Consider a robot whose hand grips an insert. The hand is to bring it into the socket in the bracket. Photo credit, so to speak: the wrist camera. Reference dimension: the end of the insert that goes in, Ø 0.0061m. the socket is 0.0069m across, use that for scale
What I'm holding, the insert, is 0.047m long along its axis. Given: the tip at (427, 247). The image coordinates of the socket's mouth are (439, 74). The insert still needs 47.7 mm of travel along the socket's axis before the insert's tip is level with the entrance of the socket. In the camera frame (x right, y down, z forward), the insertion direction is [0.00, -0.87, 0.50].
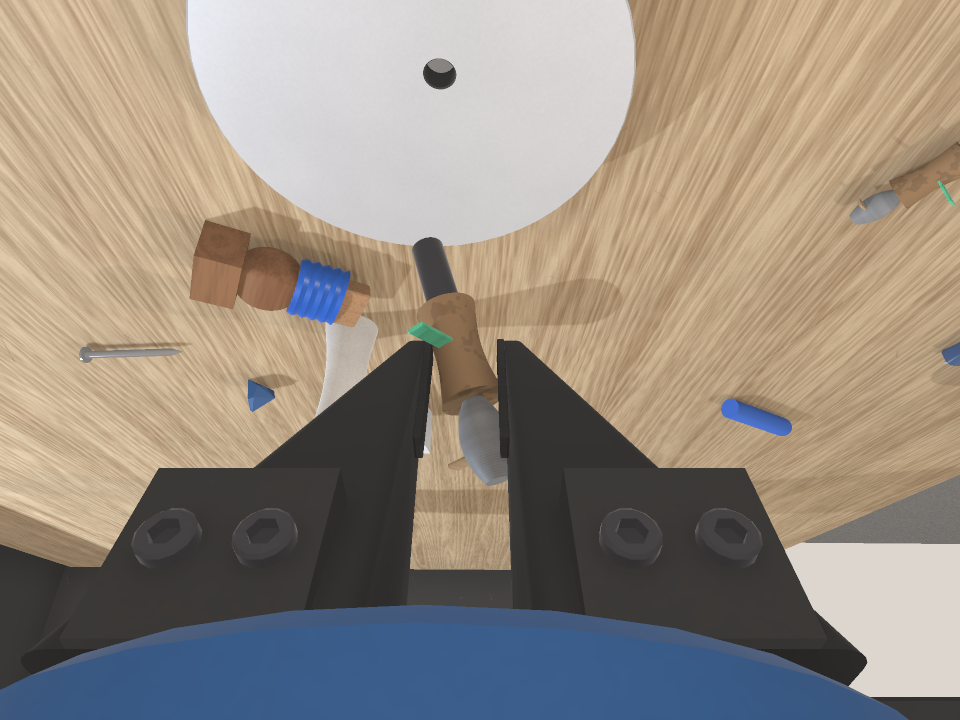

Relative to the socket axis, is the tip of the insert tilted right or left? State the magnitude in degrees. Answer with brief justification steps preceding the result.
Tip at (427, 247)
30 mm back along its center line: (468, 384)
If it were straight, that would be at (418, 386)
The difference has a component of 49.7 px right
At about 6.01 px/mm, that's 49.7 / 6.01 = 8.3 mm
Its tail end leans asin(8.3 / 30) = 16° that way, so its tip points left
So: 16° left
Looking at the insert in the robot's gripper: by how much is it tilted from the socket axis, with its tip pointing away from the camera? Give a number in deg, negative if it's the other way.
-1
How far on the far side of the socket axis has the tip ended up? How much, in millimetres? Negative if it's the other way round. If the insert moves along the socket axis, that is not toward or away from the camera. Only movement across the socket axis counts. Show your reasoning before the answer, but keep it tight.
Tip at (427, 247), socket at (439, 74)
Gap along the axis ≈ 47.7 mm
Pushed straight in, it lands at (436, 90)
Its miss has a component of 16.4 px farther from the camera
Scale that way ≈ 3.98 px/mm
Offset = 16.4 / 3.98 = 4.1 mm
So: 4.1
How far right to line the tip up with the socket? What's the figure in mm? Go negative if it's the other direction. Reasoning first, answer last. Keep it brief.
Tip at (427, 247), socket at (439, 74)
Gap along the axis ≈ 47.7 mm
Pushed straight in, it lands at (436, 90)
Its miss has a component of 2.1 px left
Scale that way ≈ 4.37 px/mm
Offset = 2.1 / 4.37 = 0.5 mm
So: 0.5
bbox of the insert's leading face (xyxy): [411, 236, 442, 257]
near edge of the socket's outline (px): (440, 59)
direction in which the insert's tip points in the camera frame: [-0.27, -0.86, 0.44]
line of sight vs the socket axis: 34°
